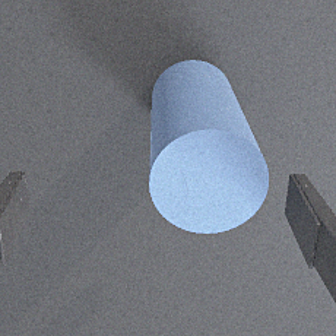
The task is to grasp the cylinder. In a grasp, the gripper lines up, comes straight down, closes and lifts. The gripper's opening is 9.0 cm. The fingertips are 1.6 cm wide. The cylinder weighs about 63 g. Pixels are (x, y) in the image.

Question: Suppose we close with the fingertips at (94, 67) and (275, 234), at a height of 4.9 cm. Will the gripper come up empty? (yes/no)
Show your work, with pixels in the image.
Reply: Way in: clear.
The fingers overlap it by 2.4 cm from their tips.
Width at the pads: 3.4 cm
Once gripped, the pads press on it head-on.
Weight: about 63 g
Center of mass: (198, 132), 0.5 cm horizontally from the middle of where it's gripped
The pads can hold that.
Answer: no
